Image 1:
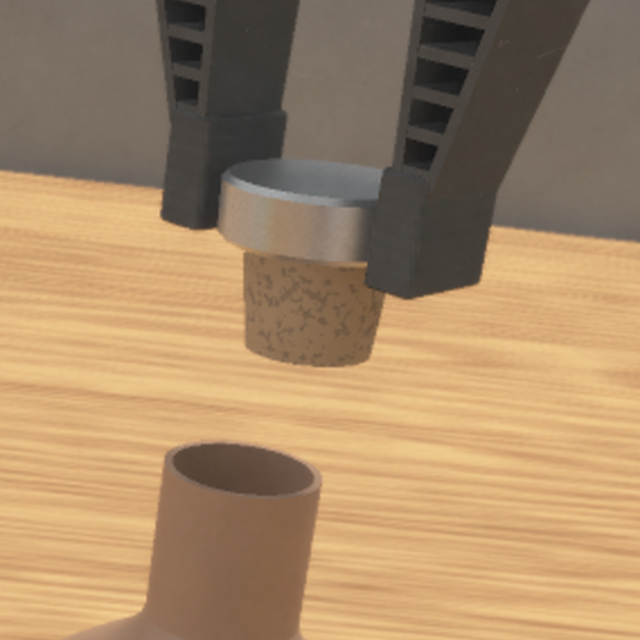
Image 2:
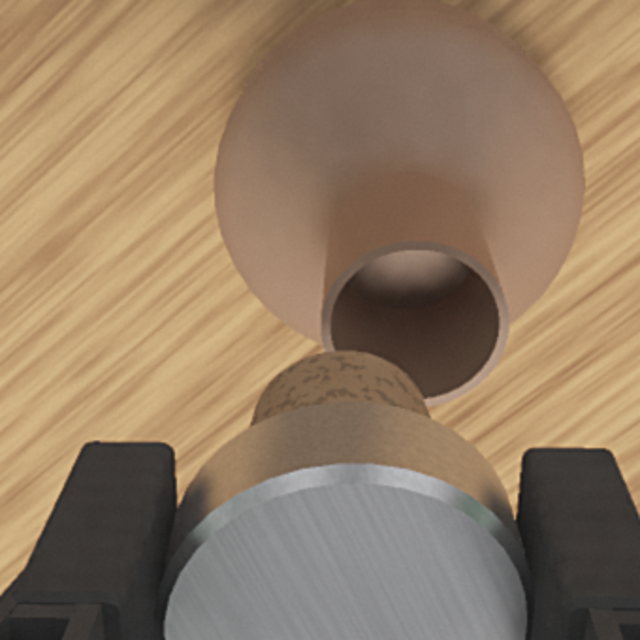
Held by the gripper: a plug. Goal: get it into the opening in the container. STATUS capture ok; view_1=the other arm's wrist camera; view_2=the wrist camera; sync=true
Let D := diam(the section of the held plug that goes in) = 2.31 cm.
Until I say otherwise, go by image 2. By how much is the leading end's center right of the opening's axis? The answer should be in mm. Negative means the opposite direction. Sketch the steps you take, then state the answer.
Leading end at (340, 427), opening at (415, 327)
Gap along the axis ≈ 23.9 mm
Pushed straight in, it lands at (344, 319)
Its miss has a component of 70.1 px left
Scale that way ≈ 7.09 px/mm
Offset = 70.1 / 7.09 = 9.9 mm
Final answer: -9.9

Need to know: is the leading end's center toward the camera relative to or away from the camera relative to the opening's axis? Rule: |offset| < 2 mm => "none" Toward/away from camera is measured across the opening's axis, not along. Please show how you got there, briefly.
Image 2: leading end at (340, 427), opening at (415, 327)
Image 1: leading end at (307, 349), opening at (243, 468)
Let g be the gap along the axis, d the offset away from image 2's camera, and s the offset to the right in image 2
s ≈ -9.9 mm
In image 2 it looks 10.2 mm out along the axis: 0.51 g + 0.85 d + 0.07 s = 10.2
In image 1 it looks 20.2 mm out along the axis: 0.94 g + 0.28 d + 0.18 s = 20.2
Solving: g = 23.8 mm, d = -1.5 mm
Final answer: none

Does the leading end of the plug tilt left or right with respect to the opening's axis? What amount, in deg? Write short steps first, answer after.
Leading end at (340, 427)
20 mm back along its center line: (345, 566)
If it were straight, that would be at (335, 567)
The difference has a component of 9.7 px right
At about 10.92 px/mm, that's 9.7 / 10.92 = 0.9 mm
Its tail end leans asin(0.9 / 20) = 3° that way, so its leading end points left
Final answer: left, 3 degrees
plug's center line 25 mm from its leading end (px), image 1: (325, 192)
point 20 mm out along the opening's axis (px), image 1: (259, 354)
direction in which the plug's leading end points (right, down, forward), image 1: [-0.08, 0.92, 0.39]
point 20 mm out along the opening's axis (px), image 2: (425, 415)
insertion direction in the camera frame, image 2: [-0.01, -0.30, 0.95]
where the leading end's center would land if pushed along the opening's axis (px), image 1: (285, 488)
